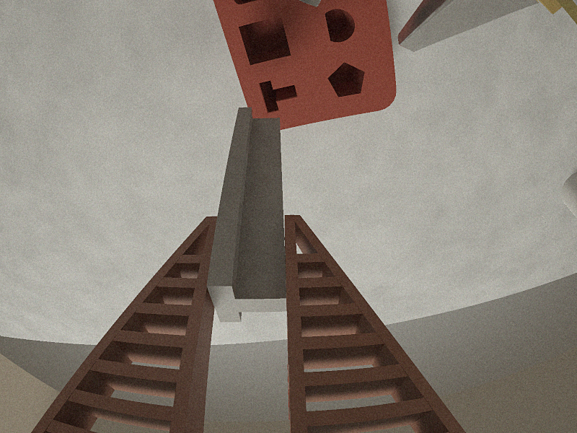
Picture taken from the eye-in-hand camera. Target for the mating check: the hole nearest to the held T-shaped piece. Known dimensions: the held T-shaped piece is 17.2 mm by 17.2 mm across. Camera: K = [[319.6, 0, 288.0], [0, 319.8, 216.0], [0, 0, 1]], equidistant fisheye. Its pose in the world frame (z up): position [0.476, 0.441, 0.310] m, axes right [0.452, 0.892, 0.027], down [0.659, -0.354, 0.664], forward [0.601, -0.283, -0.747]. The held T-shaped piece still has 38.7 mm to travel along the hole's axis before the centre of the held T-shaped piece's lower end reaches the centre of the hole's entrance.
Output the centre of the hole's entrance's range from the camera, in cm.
17.6 cm
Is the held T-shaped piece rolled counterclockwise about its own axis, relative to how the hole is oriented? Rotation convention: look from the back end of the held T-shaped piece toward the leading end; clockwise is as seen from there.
No
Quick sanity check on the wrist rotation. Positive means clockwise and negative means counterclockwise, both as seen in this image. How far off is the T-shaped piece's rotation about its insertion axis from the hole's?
13°
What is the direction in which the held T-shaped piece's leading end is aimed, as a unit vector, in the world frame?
[-0.05, 0.01, -1.00]
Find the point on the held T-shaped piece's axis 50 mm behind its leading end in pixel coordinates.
(254, 201)
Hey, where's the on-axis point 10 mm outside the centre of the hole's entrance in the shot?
(279, 100)
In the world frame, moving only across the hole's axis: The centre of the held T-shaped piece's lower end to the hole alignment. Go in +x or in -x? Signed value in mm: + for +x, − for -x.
4.0
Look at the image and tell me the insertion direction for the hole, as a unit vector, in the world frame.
[0.00, 0.00, -1.00]
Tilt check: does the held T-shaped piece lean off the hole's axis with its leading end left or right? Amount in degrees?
Left, 1 degree
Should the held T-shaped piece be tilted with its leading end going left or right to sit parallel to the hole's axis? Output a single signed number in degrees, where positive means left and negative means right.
-1
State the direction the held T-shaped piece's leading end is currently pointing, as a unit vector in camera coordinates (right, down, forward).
[-0.04, -0.70, 0.71]
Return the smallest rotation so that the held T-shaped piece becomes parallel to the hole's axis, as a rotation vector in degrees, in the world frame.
[-1, -3, 0]
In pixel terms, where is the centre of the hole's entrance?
(279, 94)
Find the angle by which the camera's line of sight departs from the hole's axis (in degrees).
20 degrees
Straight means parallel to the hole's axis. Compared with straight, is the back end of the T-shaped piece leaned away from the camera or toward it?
Away from the camera
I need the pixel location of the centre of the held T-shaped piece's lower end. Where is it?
(259, 124)
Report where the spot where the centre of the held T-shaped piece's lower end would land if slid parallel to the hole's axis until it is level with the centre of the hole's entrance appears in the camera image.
(263, 94)
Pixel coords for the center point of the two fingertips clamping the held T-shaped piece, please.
(253, 224)
